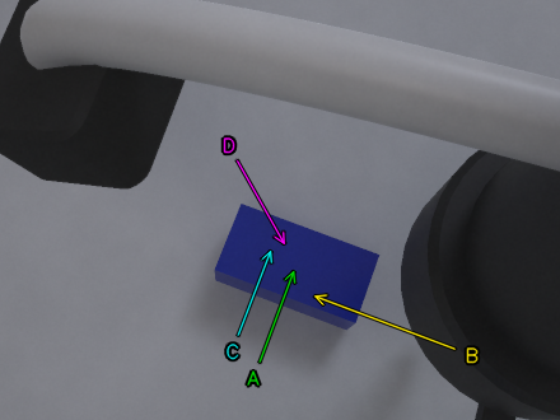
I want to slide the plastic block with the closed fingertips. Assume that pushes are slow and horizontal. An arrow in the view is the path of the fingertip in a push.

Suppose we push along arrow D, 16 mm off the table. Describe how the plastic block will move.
It slides, and turns counterclockwise by about 15° (seen from above).
